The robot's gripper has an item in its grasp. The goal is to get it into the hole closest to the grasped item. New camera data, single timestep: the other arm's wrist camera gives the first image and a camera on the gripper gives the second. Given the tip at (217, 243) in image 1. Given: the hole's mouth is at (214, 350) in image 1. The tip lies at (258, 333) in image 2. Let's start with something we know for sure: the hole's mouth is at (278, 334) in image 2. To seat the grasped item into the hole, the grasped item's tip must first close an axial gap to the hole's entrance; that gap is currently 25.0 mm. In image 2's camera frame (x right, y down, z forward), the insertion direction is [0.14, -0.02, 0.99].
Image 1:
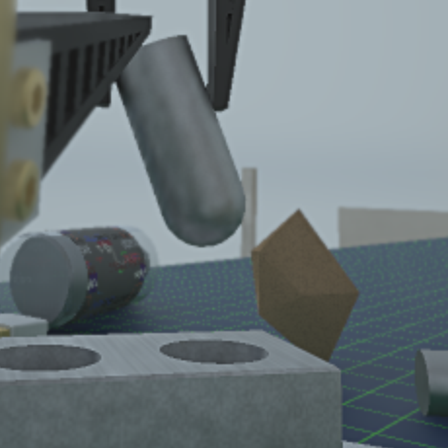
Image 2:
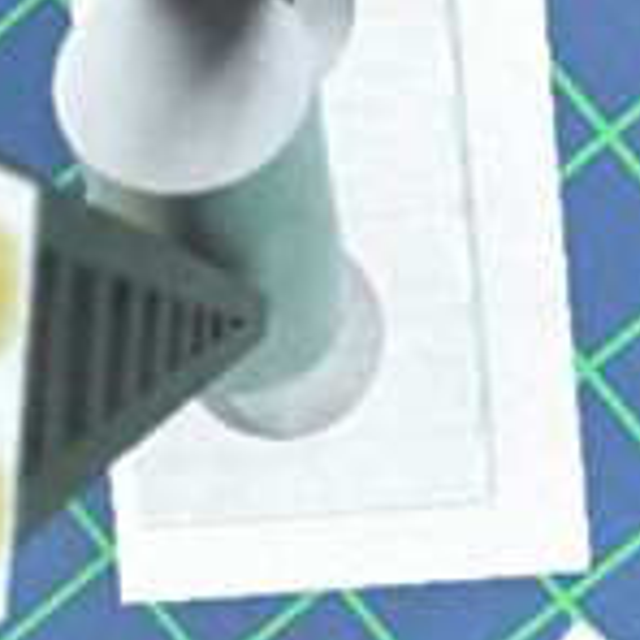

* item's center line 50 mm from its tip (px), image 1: (151, 59)
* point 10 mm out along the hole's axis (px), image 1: (214, 307)
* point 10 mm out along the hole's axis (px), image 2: (265, 330)
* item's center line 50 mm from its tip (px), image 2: (188, 92)
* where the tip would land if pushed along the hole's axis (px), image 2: (293, 341)
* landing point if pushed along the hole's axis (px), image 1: (216, 349)
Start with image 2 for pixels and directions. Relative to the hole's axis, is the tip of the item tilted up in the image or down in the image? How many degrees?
down, 22°
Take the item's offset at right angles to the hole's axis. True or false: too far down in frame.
True
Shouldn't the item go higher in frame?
Yes
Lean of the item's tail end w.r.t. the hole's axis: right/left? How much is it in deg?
right, 2°
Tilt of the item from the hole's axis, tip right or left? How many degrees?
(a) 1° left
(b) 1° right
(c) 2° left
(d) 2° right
c
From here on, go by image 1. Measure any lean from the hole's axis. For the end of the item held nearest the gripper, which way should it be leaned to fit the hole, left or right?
right
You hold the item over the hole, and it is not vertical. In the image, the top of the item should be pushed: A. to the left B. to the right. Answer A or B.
B
